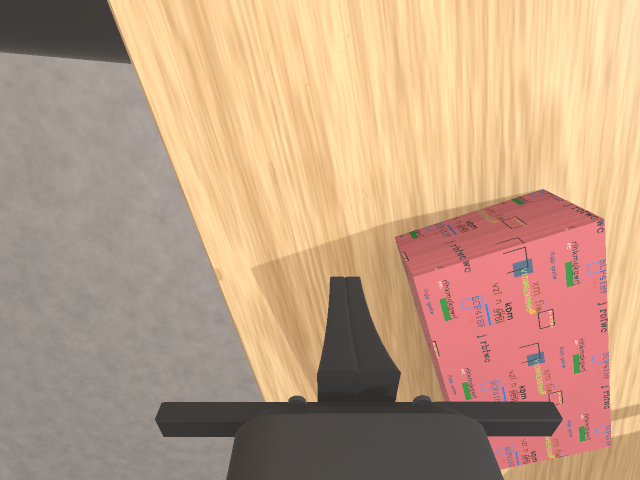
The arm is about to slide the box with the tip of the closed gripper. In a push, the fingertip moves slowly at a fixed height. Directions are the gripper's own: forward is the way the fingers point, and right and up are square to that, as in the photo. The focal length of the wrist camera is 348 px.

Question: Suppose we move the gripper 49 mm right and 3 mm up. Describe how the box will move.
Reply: It slides, and turns clockwise by about 15° (seen from above).

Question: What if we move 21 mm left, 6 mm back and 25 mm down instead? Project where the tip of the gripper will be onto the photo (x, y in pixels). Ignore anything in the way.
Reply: (299, 331)

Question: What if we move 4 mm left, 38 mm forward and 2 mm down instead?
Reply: (332, 238)

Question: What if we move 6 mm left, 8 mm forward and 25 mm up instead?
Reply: (332, 226)
